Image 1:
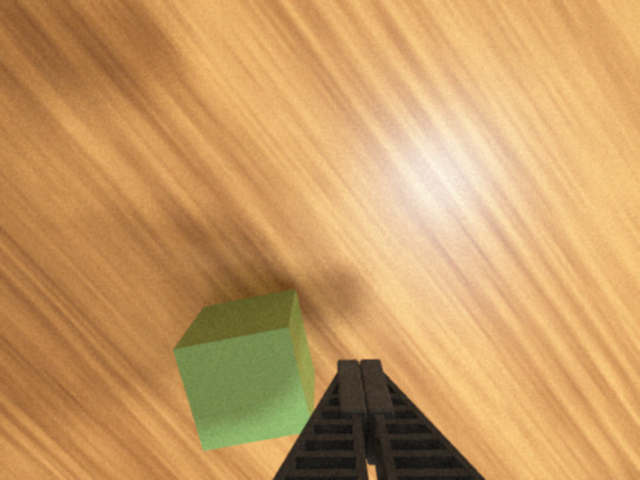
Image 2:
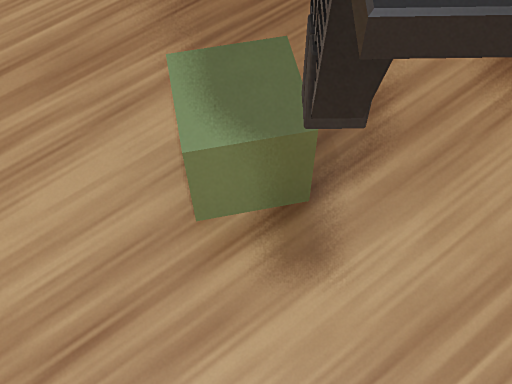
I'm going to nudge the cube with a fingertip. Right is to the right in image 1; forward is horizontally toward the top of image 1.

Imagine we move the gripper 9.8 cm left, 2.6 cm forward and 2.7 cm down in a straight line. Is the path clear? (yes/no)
yes
